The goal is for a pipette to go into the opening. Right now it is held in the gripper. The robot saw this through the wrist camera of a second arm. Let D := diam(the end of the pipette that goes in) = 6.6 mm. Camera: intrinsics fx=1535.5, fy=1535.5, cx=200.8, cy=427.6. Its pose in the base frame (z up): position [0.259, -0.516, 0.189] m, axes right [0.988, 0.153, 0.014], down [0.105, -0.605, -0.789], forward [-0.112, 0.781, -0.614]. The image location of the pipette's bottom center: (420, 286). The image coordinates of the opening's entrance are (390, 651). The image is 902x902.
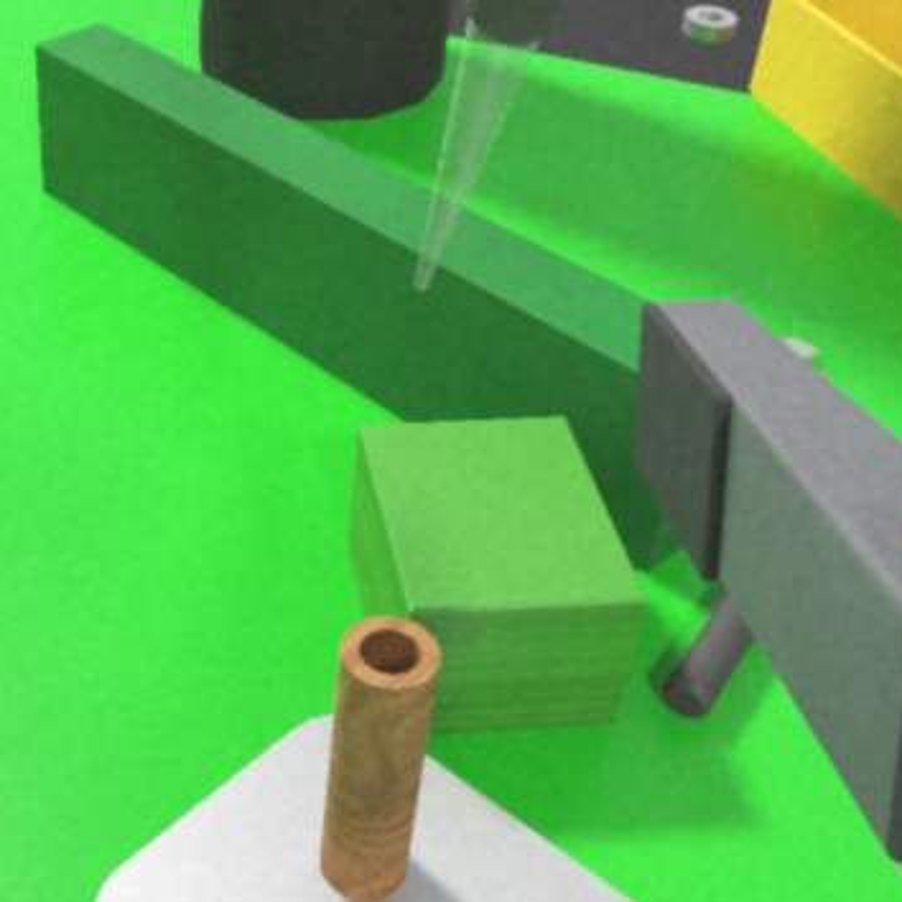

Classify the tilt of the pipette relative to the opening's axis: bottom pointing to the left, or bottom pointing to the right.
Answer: left
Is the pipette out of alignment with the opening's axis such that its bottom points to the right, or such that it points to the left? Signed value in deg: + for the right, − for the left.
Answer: -8
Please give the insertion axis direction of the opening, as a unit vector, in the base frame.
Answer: [0.00, 0.00, -1.00]
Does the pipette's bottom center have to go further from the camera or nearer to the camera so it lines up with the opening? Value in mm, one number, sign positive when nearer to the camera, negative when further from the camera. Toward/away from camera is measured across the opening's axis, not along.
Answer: -0.5
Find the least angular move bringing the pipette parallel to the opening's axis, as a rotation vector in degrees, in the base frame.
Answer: [-15, -8, 0]
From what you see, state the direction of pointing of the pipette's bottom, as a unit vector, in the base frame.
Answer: [-0.13, 0.25, -0.96]
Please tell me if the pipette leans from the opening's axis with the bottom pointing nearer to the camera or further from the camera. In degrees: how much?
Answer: further, 15 deg
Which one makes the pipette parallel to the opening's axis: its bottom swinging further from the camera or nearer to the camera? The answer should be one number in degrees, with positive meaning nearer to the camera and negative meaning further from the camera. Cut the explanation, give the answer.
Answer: 15
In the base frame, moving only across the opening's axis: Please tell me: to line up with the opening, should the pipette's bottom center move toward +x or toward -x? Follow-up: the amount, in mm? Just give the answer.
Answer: +x, 1.7 mm
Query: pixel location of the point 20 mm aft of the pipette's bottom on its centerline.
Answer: (466, 146)
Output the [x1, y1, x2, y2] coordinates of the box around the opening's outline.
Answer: [359, 629, 421, 674]
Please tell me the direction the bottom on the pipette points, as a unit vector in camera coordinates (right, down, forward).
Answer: [-0.10, 0.59, 0.80]
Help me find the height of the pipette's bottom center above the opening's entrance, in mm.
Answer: 55.2 mm
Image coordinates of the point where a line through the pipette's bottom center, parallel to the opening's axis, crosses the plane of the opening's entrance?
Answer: (376, 652)
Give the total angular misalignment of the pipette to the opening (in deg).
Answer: 17 deg
